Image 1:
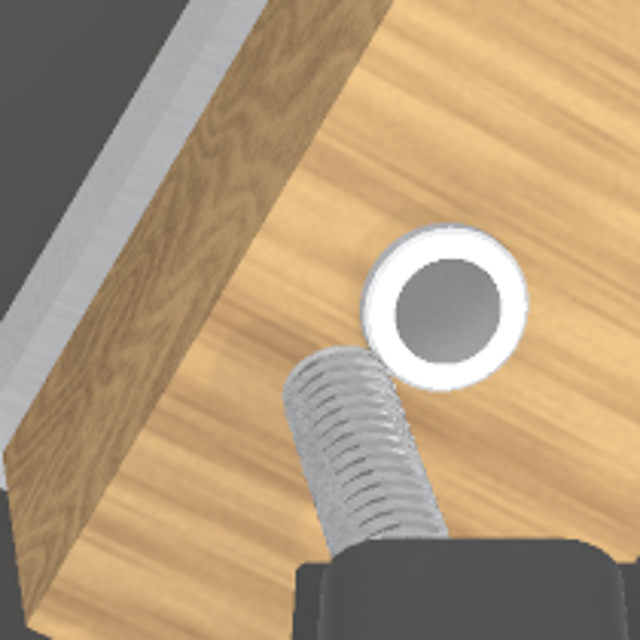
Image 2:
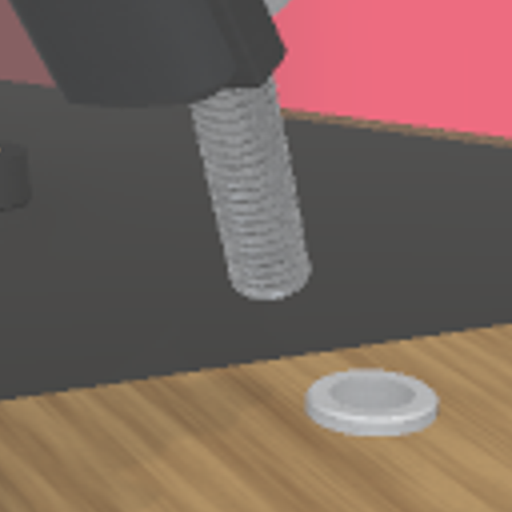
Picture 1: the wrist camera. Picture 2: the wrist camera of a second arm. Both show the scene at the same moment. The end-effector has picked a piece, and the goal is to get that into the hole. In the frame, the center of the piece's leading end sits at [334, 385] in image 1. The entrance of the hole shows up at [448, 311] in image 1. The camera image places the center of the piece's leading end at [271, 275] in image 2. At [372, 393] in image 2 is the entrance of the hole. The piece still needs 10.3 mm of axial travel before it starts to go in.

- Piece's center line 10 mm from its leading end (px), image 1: [368, 484]
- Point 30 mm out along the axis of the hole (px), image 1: [566, 450]
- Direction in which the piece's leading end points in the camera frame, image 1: [-0.26, -0.53, 0.81]
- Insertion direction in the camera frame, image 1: [-0.24, -0.17, 0.96]
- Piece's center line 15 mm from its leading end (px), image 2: [244, 150]
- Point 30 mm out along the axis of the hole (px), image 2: [384, 94]
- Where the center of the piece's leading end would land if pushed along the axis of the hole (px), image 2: [269, 373]
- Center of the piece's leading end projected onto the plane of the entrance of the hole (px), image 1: [307, 340]
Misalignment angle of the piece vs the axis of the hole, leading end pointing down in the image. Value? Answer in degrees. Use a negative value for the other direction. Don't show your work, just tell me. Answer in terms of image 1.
-22
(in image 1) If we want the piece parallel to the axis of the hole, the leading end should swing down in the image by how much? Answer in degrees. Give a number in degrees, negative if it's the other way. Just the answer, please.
22
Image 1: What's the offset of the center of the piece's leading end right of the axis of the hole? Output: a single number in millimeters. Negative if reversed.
-11
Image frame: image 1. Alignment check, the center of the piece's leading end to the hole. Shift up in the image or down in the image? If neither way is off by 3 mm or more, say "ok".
ok
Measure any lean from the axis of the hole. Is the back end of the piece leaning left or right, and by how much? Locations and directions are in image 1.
Right, 2°
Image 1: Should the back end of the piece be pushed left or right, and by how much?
Left, 2°
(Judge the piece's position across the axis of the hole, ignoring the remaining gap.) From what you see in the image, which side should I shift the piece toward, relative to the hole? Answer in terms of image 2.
The right
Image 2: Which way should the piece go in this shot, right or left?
It should go right.
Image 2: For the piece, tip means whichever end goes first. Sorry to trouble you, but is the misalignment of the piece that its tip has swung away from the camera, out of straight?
Yes
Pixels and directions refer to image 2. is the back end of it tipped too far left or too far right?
left
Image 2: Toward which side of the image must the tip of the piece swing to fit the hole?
Left
